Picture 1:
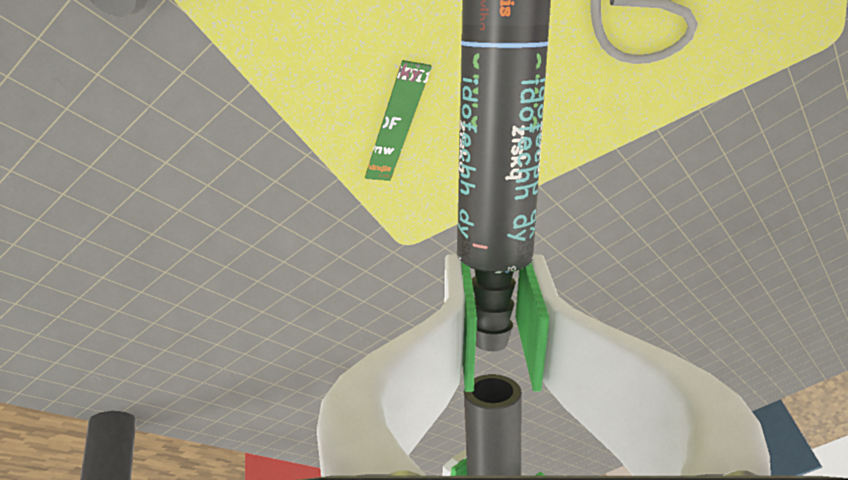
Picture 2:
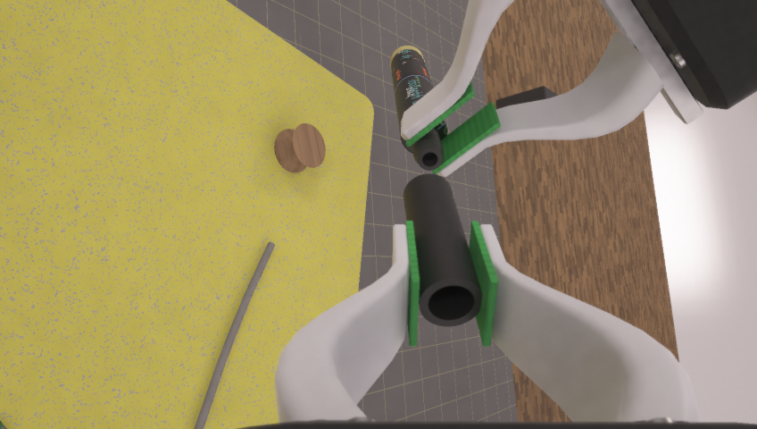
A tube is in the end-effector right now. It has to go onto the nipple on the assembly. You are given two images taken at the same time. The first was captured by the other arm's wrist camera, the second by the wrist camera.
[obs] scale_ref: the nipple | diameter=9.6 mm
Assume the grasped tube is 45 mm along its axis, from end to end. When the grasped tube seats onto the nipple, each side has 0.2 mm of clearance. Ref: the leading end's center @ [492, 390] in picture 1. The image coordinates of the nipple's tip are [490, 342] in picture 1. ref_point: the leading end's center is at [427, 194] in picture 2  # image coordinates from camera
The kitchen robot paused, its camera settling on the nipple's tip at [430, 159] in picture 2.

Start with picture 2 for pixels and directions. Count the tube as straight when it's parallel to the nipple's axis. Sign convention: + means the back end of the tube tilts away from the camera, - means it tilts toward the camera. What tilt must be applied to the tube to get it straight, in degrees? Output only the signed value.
-4
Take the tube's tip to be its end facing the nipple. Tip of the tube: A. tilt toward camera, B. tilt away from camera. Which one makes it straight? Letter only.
B
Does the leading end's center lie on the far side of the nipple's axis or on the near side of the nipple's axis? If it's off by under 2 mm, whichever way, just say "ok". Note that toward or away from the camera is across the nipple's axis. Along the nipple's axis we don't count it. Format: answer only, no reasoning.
Far side
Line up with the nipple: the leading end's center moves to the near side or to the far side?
Near side
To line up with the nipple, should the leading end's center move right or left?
Right
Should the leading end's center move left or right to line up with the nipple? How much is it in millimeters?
3 mm right
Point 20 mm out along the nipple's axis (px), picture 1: [487, 416]
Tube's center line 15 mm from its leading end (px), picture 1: [493, 440]
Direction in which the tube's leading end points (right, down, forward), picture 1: [-0.06, -0.92, -0.38]
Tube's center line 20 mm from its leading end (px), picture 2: [436, 235]
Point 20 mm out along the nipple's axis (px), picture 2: [437, 189]
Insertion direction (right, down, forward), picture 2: [-0.02, -0.50, 0.87]
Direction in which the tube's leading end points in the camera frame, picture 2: [-0.04, -0.55, 0.84]
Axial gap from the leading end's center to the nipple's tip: 15 mm
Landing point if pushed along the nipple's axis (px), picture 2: [422, 171]
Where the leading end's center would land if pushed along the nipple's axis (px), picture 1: [495, 333]
